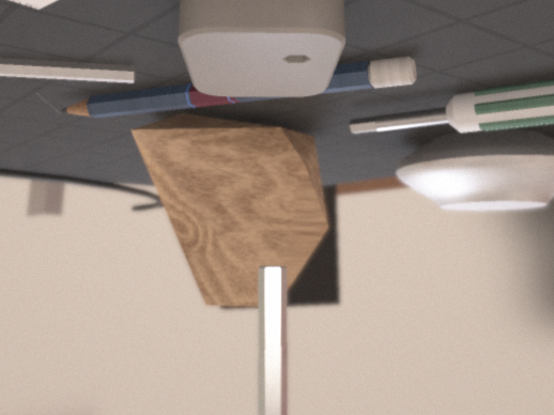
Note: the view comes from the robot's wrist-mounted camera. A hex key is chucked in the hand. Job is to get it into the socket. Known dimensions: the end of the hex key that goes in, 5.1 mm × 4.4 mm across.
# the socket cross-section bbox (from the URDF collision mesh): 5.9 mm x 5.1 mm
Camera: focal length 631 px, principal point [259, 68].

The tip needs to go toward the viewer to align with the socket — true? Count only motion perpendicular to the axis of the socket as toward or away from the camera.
No
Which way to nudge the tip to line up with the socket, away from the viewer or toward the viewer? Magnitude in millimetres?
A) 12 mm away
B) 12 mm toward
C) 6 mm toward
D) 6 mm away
A
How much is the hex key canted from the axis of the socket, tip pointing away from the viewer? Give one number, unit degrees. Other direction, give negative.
0.0
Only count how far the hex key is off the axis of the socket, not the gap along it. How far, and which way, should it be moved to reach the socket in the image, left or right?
5 mm right
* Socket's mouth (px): [296, 59]
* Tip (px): [272, 266]
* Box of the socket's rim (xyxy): [284, 55, 309, 62]
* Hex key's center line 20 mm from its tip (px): [272, 388]
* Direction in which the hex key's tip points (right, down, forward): [0.01, -0.95, 0.30]
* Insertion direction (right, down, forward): [0.01, -0.95, 0.30]
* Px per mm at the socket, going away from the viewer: 1.4
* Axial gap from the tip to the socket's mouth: 43 mm
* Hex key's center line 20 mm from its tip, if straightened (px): [272, 388]
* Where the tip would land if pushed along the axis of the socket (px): [272, 41]
